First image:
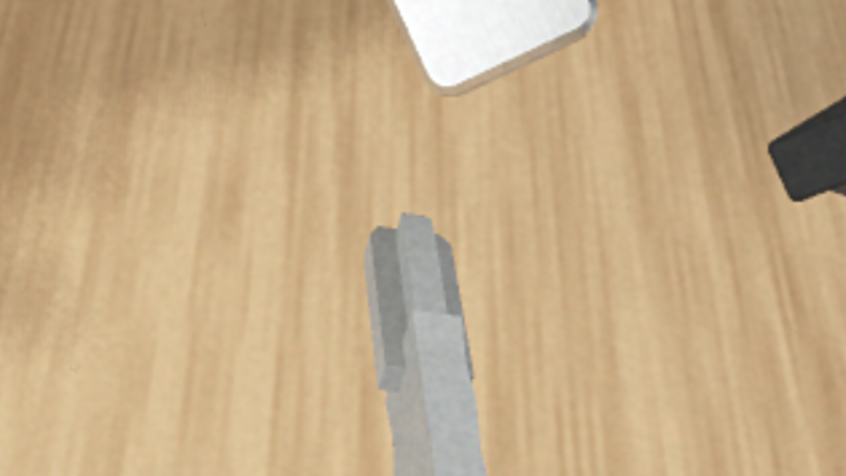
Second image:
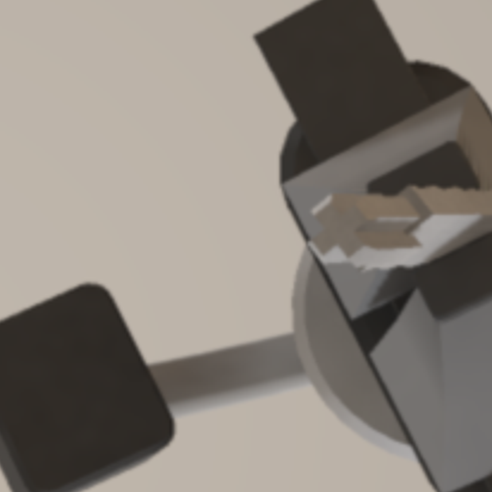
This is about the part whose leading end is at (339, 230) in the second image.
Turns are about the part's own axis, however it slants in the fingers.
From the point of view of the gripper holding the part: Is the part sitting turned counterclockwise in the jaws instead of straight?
No
